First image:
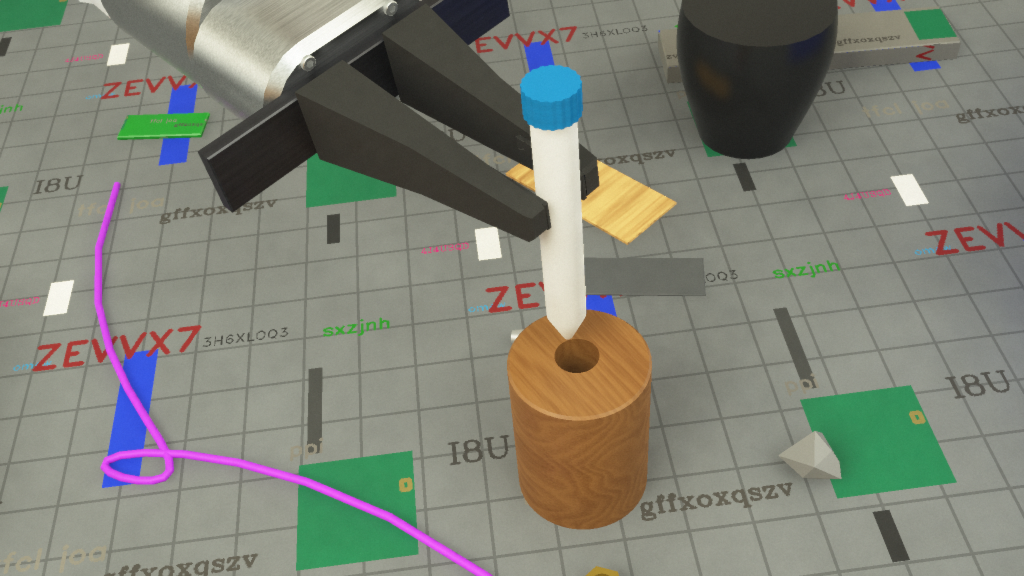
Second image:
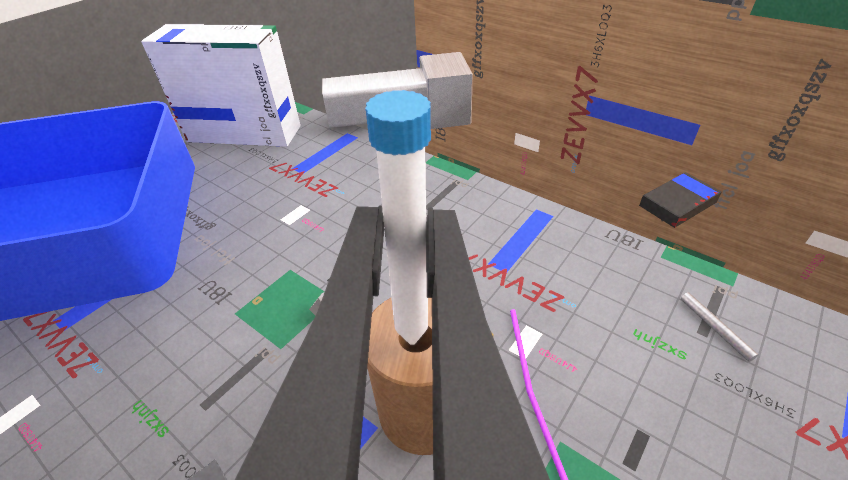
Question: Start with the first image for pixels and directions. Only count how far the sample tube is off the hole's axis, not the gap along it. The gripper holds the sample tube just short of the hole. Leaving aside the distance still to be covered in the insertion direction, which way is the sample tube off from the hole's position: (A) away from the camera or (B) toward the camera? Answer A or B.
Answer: A
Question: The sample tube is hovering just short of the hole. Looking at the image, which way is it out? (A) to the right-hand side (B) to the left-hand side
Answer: B
